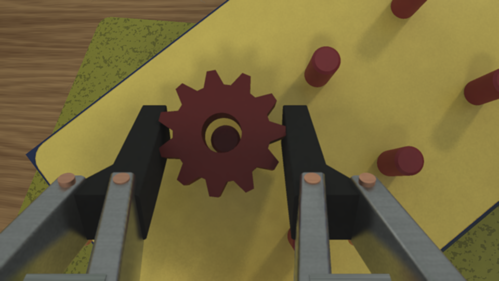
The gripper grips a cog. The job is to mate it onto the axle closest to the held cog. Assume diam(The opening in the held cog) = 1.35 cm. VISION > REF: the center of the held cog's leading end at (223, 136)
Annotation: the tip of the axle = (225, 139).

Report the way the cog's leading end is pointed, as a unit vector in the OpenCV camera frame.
[0.00, 0.09, 1.00]

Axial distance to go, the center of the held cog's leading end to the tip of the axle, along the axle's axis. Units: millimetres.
Hard to tell from nearly end-on: probably 0 to 7 mm. A look from the side would settle it.

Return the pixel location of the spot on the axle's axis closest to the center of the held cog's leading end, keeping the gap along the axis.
(225, 139)

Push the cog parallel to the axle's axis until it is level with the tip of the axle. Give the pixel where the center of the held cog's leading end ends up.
(223, 136)

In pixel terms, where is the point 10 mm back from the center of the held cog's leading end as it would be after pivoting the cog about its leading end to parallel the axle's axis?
(222, 133)

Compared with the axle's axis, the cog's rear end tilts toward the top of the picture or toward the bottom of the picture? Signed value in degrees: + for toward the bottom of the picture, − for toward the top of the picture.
0.0

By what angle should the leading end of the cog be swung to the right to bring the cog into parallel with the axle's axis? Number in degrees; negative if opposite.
-0.1

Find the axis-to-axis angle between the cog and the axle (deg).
0.1
